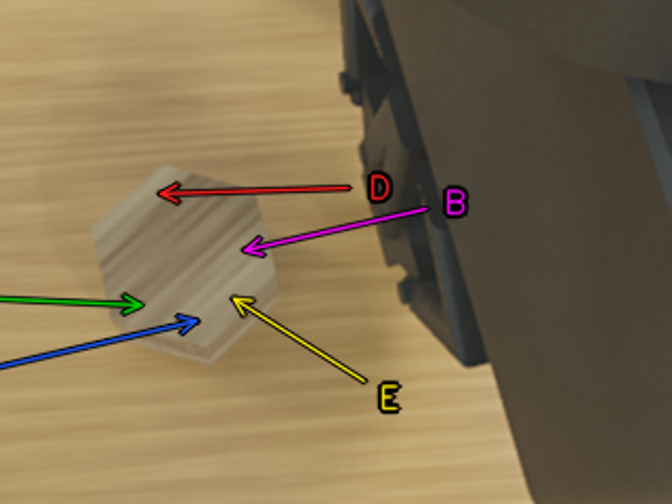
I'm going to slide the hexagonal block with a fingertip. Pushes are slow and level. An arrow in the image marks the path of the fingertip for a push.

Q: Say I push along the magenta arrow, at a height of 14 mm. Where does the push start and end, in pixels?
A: From (426, 208) to (245, 250)

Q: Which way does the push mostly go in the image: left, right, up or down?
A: left

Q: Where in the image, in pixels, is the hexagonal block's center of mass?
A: (187, 269)

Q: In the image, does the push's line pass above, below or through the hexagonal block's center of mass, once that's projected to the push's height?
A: Through it

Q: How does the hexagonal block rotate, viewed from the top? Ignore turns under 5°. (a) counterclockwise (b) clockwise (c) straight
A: c
